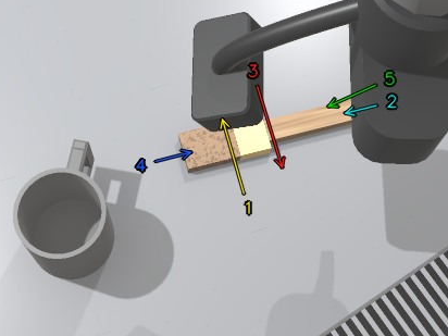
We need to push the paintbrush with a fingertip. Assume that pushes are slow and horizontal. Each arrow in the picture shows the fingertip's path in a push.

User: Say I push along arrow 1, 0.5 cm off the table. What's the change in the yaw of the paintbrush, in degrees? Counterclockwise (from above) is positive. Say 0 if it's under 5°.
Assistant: -32
